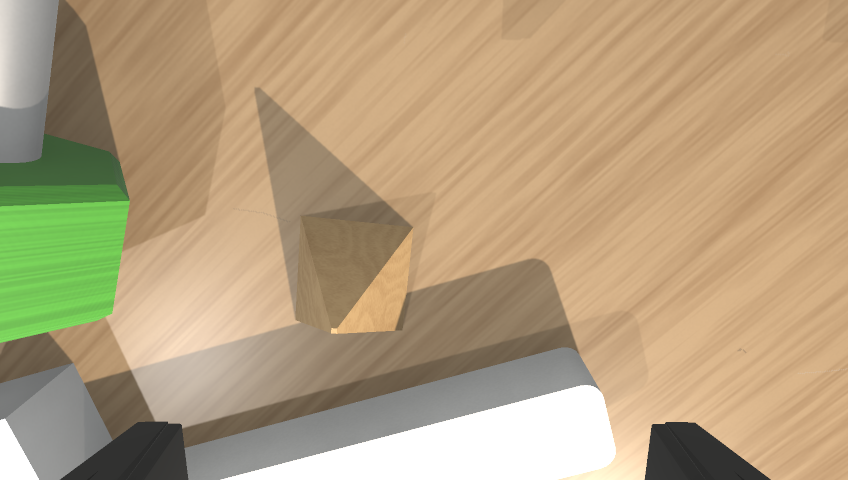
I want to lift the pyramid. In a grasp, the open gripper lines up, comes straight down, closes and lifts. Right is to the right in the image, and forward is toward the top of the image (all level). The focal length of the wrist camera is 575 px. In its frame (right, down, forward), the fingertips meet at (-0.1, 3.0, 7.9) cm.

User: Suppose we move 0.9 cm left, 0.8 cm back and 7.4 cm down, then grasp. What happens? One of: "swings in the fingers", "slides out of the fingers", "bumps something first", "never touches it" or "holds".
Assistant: holds
